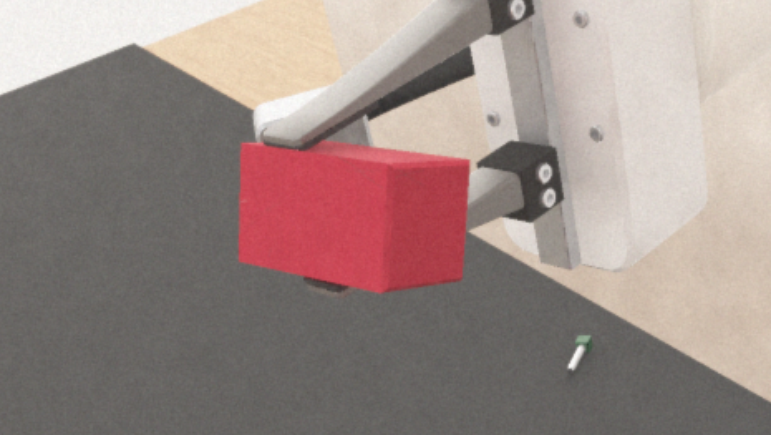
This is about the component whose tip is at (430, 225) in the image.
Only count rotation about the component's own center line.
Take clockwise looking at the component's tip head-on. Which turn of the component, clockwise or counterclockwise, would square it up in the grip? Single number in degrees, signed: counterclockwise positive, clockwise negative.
24
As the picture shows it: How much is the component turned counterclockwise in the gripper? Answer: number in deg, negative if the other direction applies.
-24
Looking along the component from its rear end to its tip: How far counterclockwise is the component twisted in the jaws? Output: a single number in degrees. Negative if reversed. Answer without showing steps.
24
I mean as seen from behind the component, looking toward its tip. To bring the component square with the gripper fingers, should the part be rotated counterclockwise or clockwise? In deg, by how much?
24° clockwise
